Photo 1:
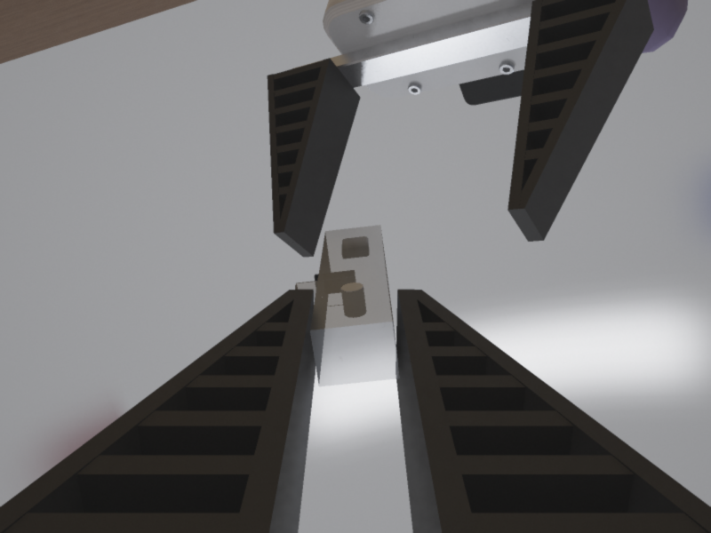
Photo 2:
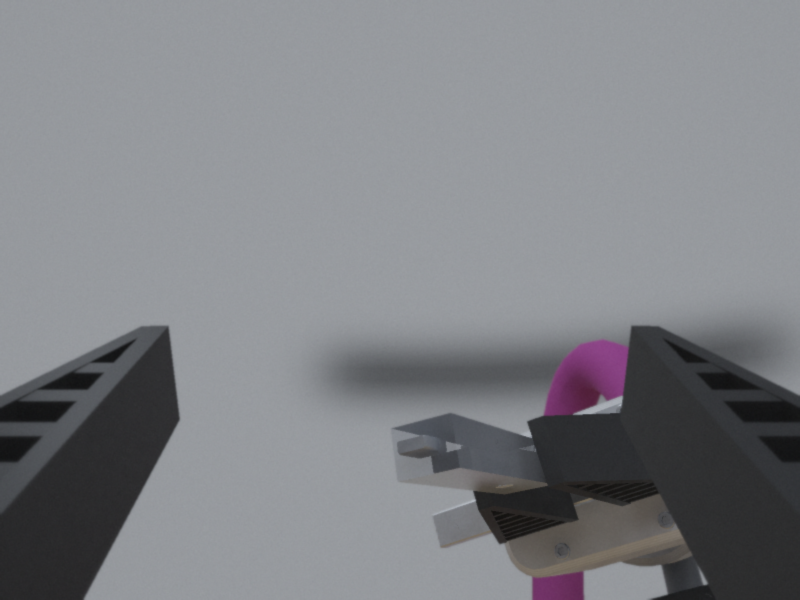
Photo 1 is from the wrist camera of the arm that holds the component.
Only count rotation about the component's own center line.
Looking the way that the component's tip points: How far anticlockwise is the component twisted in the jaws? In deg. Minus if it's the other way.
7
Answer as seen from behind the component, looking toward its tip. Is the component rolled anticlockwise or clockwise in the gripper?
Anticlockwise
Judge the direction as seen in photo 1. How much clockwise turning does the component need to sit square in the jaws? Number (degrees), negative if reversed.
7
